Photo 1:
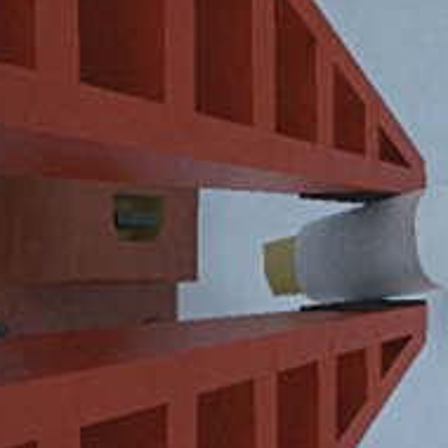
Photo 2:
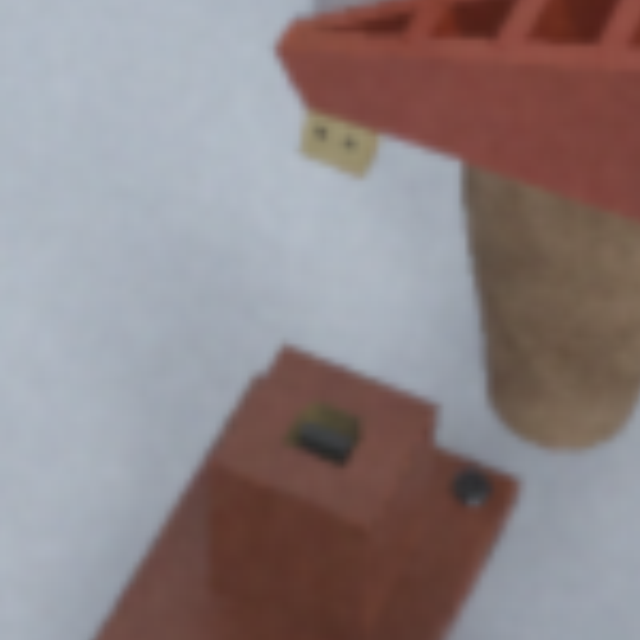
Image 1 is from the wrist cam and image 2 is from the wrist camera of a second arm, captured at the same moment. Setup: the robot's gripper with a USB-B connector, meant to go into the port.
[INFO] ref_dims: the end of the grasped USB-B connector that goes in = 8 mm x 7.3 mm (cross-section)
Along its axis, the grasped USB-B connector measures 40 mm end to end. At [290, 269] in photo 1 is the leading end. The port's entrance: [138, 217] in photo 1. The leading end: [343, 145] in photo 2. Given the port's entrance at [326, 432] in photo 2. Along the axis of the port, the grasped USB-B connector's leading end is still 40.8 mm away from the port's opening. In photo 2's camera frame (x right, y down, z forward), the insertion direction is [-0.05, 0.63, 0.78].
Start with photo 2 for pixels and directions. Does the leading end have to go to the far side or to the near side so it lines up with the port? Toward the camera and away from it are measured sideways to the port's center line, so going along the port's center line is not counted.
Near side
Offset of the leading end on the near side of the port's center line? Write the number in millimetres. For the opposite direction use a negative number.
-11.0
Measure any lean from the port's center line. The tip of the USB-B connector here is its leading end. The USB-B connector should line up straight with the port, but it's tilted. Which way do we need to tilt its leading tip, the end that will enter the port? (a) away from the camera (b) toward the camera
b
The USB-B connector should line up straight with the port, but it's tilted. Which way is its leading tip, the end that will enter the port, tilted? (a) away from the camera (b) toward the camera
a
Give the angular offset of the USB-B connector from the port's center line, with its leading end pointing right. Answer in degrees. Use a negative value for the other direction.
-3
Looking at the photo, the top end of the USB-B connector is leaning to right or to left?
right
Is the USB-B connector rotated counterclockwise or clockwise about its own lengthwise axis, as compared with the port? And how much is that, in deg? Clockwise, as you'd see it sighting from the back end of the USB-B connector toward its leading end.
Counterclockwise, 2°
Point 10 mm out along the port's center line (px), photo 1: [164, 213]
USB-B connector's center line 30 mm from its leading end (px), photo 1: [407, 246]
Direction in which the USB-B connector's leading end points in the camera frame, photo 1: [-0.61, 0.12, 0.78]
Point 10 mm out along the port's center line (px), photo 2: [330, 384]
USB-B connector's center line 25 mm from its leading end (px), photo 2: [365, 4]
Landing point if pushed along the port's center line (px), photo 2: [326, 360]
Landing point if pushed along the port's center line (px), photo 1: [164, 278]
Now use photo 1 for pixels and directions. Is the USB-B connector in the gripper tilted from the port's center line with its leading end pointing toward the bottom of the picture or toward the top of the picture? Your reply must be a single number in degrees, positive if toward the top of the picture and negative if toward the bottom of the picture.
-4
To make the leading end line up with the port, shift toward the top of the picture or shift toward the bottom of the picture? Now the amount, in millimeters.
Up, 10.6 mm
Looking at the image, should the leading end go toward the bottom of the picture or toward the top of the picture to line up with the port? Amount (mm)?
Up, 10.6 mm
